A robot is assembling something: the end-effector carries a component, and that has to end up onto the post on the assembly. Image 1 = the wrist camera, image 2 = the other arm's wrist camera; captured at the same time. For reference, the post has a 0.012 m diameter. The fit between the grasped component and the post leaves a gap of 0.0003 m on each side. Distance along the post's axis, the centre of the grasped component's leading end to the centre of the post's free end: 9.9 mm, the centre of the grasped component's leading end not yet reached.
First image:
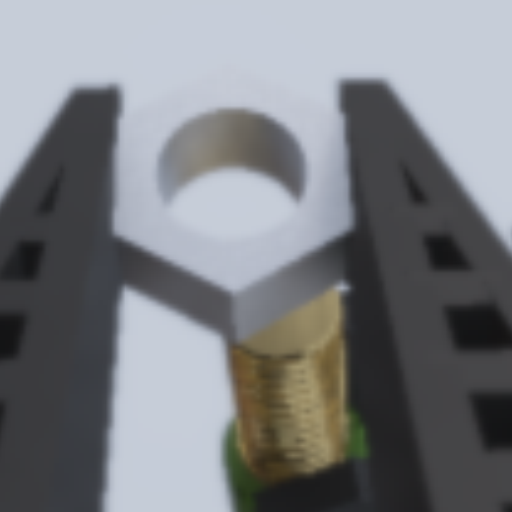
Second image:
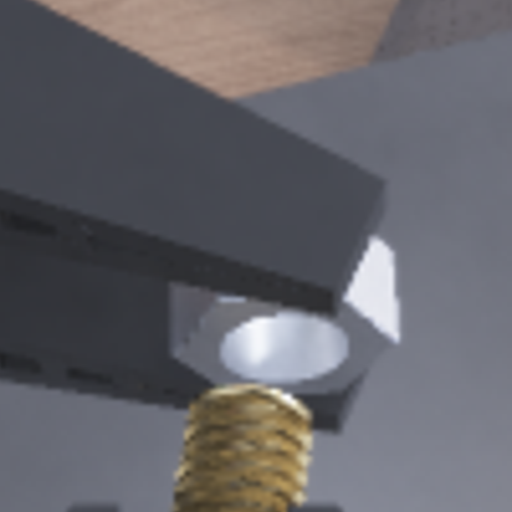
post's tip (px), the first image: [279, 305]
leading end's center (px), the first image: [232, 230]
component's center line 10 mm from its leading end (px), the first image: [231, 172]
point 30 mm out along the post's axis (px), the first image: [257, 87]
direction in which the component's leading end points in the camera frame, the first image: [0.02, 0.56, 0.83]
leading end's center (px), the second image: [284, 350]
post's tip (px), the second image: [250, 416]
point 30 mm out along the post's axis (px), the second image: [288, 164]
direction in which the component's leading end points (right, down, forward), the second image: [0.01, 0.93, -0.36]
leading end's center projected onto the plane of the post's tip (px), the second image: [272, 437]
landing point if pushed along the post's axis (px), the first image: [241, 292]

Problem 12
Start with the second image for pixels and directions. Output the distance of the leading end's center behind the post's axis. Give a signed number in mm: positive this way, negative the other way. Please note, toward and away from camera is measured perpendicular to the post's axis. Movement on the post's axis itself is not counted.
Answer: 3.2

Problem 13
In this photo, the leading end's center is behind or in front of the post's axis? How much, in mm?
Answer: 3.2 mm behind

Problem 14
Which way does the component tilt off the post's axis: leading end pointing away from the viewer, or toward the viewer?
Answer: away

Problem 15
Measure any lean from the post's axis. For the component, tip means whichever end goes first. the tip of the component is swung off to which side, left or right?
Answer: right

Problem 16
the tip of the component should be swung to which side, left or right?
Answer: left

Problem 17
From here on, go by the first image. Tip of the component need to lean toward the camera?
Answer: Yes

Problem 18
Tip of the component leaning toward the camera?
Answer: No
